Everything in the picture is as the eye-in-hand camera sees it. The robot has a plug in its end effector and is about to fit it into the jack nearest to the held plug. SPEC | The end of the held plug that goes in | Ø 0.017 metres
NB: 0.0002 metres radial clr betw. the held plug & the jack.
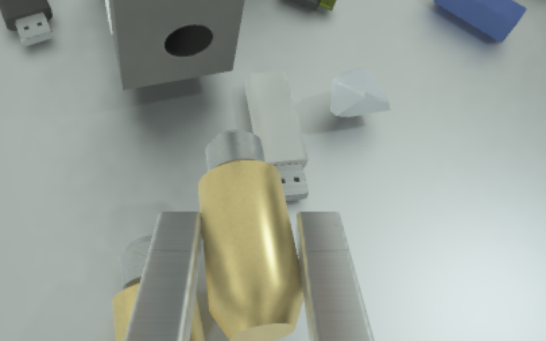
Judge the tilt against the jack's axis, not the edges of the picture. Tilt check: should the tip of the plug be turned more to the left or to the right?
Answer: left
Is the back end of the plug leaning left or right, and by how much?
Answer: Left, 8°
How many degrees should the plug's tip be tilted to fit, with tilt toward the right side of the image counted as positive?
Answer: -8°
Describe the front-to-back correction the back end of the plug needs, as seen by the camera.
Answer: Leaning away from the camera
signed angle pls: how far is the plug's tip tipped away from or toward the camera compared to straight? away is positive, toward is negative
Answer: +7°
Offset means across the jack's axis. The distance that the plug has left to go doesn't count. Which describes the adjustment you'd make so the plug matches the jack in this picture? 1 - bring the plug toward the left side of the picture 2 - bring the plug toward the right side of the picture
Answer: 1
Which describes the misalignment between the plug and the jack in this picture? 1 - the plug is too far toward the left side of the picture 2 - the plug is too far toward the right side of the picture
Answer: 2
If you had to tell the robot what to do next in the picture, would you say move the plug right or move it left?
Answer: I'd say move it left.
